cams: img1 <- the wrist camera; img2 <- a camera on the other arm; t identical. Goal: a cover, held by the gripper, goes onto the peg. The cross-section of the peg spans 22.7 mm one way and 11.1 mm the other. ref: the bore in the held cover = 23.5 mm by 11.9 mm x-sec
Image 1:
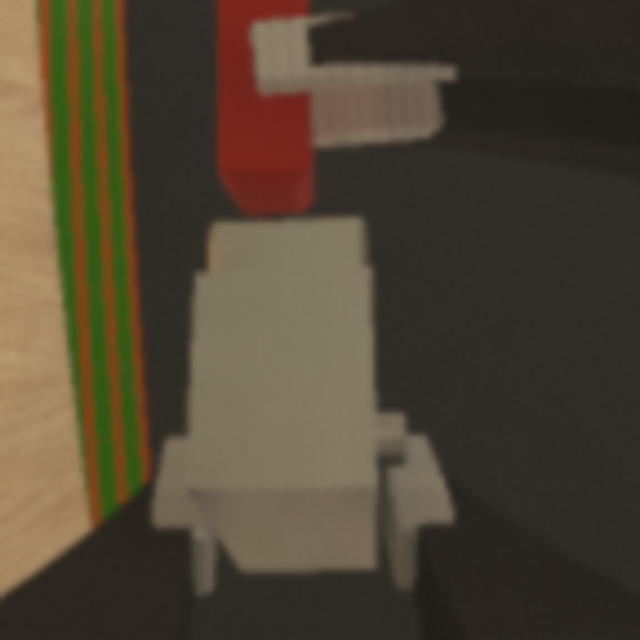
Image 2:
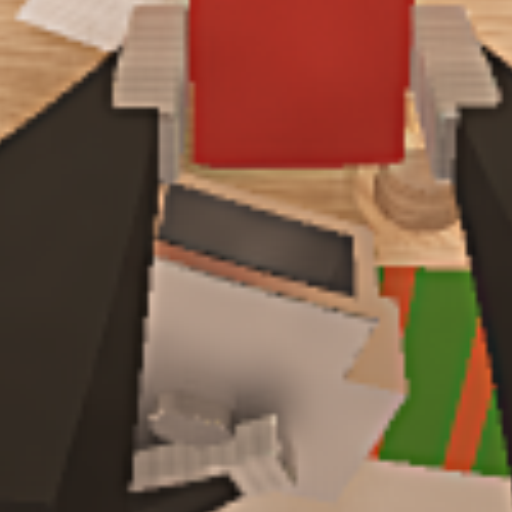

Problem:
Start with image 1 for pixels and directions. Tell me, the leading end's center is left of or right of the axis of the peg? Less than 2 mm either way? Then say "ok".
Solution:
Right
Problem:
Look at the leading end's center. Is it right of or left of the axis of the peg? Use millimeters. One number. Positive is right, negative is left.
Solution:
+3
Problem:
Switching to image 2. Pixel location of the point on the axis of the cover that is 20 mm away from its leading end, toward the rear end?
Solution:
(203, 353)
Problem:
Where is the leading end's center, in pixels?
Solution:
(259, 239)
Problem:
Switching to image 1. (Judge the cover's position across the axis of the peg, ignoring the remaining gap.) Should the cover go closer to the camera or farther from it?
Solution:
Farther
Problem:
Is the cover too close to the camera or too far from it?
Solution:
Too close
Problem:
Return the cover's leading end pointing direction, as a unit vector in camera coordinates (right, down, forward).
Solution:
[0.02, -0.85, 0.52]
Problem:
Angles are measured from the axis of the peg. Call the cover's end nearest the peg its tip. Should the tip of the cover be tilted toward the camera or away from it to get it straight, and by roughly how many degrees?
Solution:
Toward the camera, 20°
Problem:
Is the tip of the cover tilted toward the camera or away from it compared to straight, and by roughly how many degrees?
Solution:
Away from the camera, 20°
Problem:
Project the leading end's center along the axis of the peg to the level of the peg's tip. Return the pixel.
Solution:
(295, 195)
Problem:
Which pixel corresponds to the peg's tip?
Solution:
(269, 202)
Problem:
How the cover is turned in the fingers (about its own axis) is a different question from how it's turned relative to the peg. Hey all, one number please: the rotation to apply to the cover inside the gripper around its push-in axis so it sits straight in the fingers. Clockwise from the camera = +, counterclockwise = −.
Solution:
6°
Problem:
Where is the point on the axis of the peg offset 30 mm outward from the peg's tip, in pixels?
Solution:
(272, 435)
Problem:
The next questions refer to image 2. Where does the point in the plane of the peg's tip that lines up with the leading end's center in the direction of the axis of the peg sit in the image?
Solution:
(260, 168)
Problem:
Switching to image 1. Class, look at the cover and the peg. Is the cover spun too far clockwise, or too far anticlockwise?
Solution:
anticlockwise
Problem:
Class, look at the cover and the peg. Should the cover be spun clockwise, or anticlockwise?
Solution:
clockwise
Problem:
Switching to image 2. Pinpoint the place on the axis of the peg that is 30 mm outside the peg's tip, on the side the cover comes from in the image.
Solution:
(292, 340)
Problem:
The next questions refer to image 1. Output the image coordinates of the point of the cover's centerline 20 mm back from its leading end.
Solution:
(297, 431)
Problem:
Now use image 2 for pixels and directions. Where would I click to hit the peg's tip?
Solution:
(296, 150)
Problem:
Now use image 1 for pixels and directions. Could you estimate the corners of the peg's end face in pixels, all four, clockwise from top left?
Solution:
(235, 189), (294, 187), (299, 213), (248, 214)
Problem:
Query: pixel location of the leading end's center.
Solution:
(297, 276)
